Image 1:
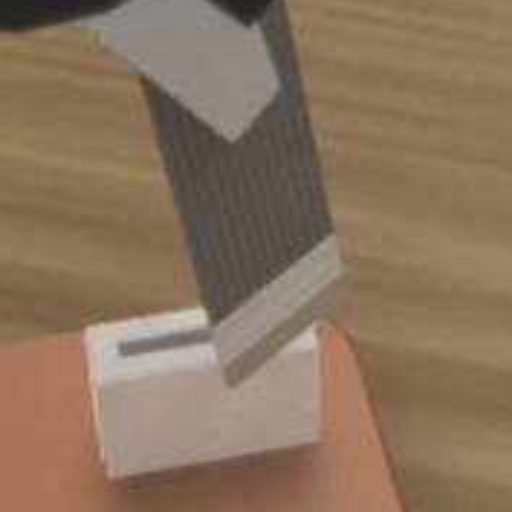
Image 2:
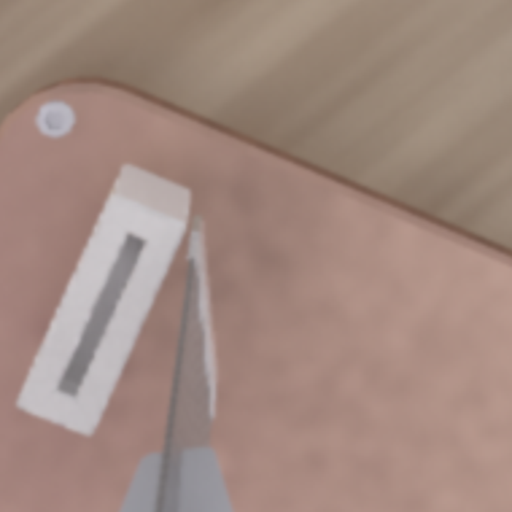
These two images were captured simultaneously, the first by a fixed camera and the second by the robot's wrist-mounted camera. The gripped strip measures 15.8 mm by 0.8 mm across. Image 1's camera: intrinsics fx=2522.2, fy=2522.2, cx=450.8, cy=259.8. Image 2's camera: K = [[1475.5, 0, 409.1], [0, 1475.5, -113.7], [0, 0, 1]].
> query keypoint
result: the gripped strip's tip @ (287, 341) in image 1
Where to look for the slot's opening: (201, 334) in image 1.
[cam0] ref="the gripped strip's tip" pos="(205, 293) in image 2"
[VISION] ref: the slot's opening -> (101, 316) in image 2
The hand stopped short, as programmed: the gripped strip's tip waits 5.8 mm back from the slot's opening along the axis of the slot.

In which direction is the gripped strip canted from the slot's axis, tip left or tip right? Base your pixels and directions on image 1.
Right
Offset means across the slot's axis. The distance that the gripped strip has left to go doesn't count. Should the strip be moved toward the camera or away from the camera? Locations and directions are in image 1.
away from the camera
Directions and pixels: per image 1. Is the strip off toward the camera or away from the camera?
toward the camera
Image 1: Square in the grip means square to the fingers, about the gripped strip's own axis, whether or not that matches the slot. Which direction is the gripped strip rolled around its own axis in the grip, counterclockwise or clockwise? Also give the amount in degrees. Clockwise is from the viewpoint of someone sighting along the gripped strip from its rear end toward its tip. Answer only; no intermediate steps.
1° clockwise
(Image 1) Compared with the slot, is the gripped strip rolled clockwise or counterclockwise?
Counterclockwise
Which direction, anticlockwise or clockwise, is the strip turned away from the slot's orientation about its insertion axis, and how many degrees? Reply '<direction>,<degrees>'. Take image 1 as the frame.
anticlockwise,29
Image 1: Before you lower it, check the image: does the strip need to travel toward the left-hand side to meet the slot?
Yes
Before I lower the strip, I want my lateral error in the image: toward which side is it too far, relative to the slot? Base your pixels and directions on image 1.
The right.
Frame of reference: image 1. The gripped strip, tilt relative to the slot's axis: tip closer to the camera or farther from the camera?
Farther
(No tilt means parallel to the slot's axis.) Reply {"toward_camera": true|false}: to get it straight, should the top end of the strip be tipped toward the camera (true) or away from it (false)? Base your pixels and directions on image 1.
{"toward_camera": false}
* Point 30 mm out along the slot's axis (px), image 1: (186, 122)
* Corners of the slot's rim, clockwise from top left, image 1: (117, 341), (280, 313), (284, 328), (120, 355)
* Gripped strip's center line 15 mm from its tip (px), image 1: (264, 245)
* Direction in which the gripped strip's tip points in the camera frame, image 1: [0.10, 0.63, 0.77]
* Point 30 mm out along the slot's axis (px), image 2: (66, 430)
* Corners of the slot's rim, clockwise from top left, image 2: (127, 233), (146, 241), (75, 398), (56, 391)
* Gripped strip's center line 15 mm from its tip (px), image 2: (197, 367)
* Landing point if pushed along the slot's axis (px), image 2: (207, 276)
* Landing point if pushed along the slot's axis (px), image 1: (289, 379)
